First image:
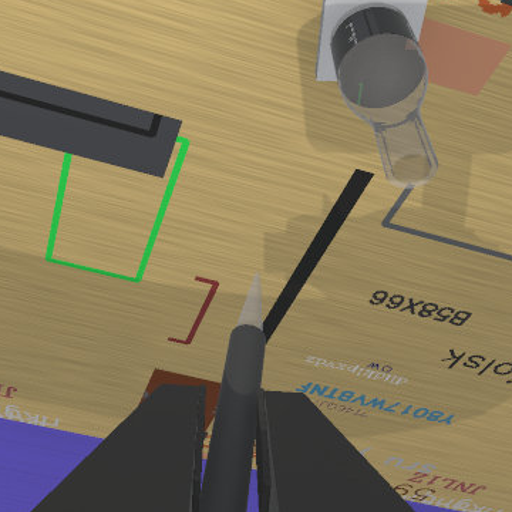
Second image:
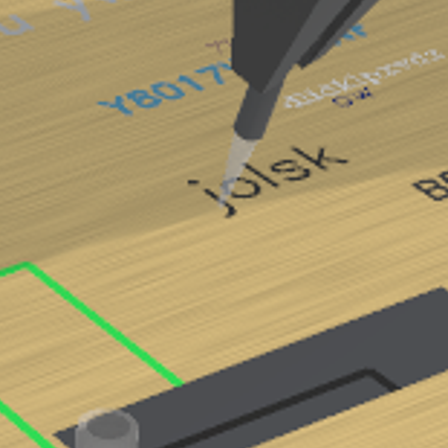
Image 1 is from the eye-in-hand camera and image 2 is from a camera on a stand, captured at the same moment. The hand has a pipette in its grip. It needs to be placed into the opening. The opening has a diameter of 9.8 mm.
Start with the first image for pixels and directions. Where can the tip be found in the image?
[257, 274]
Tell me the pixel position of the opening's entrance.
[411, 169]
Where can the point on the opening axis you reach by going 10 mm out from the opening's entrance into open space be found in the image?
[419, 194]
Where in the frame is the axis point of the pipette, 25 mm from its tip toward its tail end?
[245, 355]
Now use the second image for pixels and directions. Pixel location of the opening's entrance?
[107, 426]
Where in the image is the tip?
[219, 206]
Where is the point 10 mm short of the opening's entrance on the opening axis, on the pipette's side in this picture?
[109, 388]
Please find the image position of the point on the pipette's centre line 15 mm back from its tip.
[240, 151]
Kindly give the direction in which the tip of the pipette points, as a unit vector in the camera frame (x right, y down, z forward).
[-0.16, 0.81, 0.57]
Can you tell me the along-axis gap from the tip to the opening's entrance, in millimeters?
37
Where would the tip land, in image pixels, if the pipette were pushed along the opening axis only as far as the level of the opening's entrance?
[210, 346]
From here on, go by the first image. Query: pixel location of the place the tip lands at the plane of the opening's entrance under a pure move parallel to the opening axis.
[256, 167]
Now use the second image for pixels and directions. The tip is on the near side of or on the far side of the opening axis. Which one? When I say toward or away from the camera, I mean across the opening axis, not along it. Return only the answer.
far side
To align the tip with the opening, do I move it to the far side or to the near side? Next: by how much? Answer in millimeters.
34 mm to the near side
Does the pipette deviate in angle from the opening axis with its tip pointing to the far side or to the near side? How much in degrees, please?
2° to the far side
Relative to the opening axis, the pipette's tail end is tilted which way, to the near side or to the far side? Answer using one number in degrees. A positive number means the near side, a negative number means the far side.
2
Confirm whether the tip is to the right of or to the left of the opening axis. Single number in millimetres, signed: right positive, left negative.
21
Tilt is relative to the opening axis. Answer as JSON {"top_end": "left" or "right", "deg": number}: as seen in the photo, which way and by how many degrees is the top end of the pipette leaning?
{"top_end": "right", "deg": 14}
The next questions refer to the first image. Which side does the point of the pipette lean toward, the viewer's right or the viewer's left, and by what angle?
The viewer's right, 3°
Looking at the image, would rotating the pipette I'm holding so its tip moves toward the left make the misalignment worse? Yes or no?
No
